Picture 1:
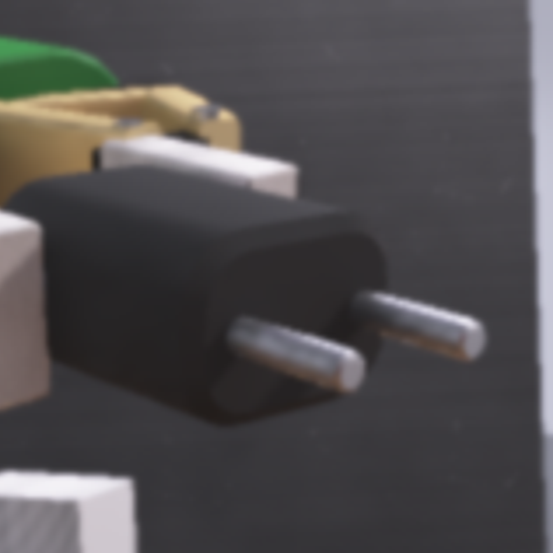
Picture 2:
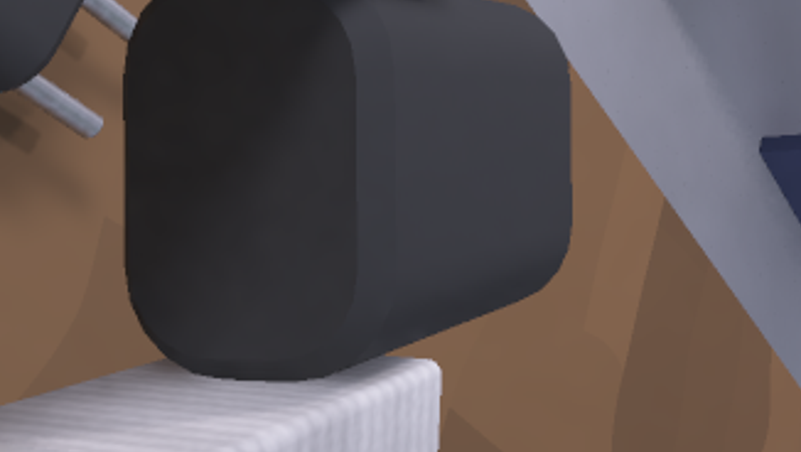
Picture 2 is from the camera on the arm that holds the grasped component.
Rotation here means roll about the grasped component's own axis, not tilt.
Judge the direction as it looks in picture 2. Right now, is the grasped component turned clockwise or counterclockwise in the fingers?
Counterclockwise
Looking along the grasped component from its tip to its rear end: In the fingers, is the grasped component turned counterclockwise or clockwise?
Clockwise
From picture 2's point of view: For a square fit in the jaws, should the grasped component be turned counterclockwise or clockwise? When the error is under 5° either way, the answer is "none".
none
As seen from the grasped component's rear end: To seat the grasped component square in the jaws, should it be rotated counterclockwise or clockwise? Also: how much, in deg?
Clockwise, 3°
